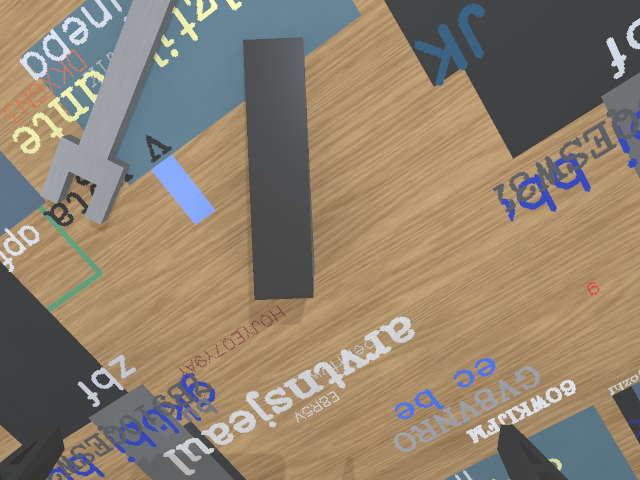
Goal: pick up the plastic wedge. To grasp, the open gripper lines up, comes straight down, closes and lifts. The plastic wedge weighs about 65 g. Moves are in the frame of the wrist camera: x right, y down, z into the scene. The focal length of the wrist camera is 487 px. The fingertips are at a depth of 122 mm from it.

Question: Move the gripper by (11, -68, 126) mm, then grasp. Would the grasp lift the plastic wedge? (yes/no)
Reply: yes

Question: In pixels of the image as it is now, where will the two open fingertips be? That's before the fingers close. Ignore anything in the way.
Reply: (214, 203) and (428, 203)

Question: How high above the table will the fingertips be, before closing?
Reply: 9 mm

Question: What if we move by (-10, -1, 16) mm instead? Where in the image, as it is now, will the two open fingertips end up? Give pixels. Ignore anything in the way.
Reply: (55, 412) and (442, 412)

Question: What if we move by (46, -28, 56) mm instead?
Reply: (268, 298) and (567, 298)

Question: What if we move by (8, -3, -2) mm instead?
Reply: (90, 428) and (534, 427)
